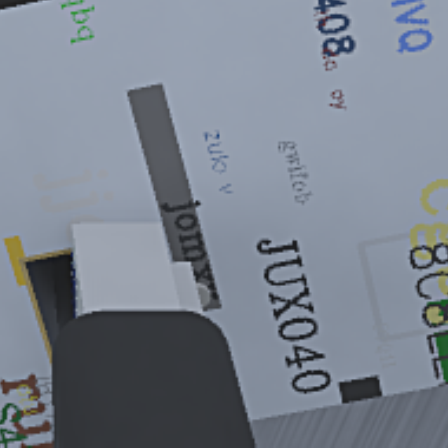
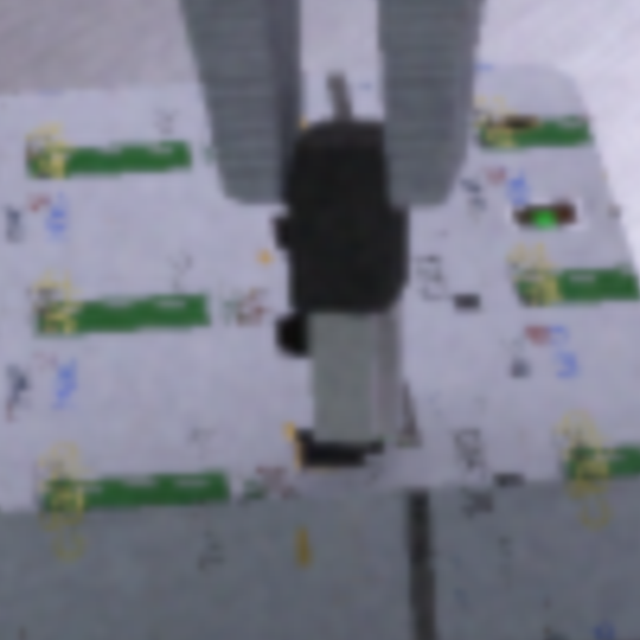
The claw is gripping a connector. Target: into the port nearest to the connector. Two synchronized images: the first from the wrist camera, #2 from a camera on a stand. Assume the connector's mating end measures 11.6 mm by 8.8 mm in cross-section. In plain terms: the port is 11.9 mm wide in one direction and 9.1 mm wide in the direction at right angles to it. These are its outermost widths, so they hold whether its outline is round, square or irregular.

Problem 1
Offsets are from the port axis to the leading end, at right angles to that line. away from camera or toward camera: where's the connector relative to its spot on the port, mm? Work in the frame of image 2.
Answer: away from camera, 3 mm

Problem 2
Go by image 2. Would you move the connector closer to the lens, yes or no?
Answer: Yes

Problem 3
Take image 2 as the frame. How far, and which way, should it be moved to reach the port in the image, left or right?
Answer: 3 mm left

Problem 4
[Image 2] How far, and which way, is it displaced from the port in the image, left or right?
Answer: 3 mm right

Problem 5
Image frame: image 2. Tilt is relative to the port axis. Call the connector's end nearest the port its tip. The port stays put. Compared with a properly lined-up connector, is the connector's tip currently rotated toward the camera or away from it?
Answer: The tip is rotated 6.9° toward the camera.

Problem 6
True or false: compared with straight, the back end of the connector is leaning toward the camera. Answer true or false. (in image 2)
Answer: false

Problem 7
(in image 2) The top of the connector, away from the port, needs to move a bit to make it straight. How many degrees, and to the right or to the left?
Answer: 2.0° to the left

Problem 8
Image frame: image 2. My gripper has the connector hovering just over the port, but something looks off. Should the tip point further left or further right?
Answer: Further right.

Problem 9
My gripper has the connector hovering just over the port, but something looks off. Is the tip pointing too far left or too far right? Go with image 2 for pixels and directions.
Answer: Too far left.
